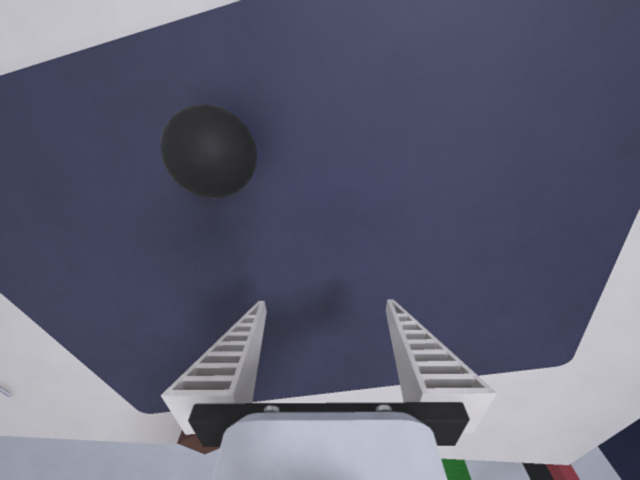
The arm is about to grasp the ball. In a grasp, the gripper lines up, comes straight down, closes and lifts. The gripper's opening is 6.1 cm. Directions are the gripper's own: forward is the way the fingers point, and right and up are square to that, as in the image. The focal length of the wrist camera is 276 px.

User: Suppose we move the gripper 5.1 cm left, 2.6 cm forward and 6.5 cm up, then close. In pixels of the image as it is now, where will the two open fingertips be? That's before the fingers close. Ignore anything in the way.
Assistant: (146, 165) and (278, 162)

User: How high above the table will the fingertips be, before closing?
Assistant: 2.5 cm

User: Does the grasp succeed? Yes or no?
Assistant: Yes

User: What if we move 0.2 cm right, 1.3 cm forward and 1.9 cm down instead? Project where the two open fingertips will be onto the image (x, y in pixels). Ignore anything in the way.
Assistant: (277, 312) and (382, 311)

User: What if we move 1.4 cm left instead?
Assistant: (237, 307) and (358, 305)
